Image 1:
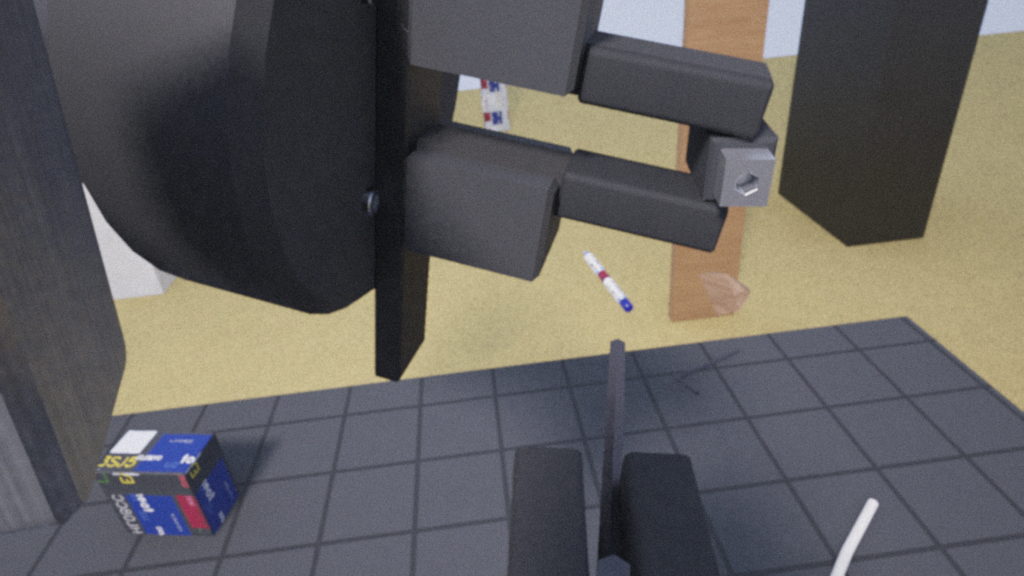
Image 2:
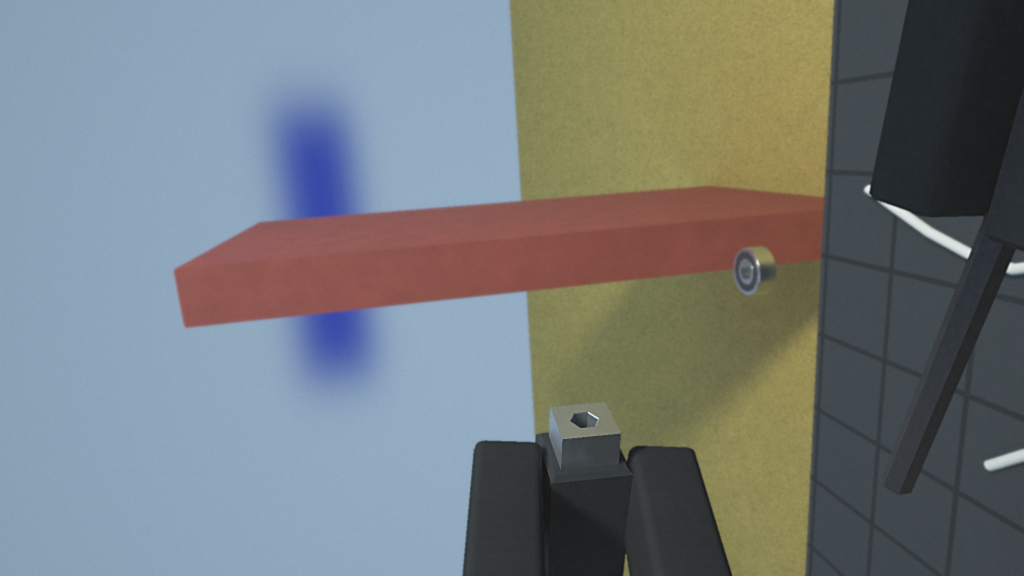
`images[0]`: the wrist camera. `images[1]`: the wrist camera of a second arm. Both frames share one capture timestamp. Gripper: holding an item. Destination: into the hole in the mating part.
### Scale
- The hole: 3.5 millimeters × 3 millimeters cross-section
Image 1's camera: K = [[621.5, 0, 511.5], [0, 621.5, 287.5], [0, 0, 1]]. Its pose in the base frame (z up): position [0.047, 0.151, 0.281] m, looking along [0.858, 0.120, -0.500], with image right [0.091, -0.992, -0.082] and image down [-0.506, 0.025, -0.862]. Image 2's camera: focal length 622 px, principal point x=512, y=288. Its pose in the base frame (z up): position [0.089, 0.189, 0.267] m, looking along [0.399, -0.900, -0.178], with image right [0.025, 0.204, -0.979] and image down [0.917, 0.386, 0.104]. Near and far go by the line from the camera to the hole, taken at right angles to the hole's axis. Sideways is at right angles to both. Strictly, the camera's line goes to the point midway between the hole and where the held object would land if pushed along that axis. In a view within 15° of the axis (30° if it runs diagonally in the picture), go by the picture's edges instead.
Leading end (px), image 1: x=617, y=344
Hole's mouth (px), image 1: x=746, y=183
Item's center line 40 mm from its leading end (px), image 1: x=609, y=545
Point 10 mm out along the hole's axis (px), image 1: x=764, y=213
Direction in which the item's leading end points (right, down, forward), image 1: [0.17, -0.53, 0.83]
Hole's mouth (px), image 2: x=584, y=419
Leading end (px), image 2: x=895, y=486
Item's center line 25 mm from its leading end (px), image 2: x=981, y=278
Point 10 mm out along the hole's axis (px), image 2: x=588, y=349
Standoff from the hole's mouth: 0.2 mm
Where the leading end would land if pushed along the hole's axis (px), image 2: x=895, y=487
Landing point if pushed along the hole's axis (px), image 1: x=617, y=343
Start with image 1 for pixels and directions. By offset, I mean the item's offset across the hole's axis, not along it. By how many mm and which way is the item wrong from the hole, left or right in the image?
25.6 mm left
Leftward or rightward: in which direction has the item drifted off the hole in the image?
Leftward
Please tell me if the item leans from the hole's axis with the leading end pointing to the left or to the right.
Right
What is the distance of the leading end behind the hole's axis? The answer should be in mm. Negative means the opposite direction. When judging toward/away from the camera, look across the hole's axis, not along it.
23.0
